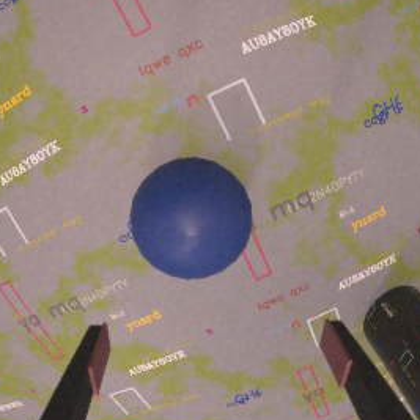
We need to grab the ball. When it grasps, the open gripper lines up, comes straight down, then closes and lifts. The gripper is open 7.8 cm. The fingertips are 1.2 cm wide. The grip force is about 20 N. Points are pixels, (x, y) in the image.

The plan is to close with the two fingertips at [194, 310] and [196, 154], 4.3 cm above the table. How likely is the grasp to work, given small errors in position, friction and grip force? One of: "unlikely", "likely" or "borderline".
borderline
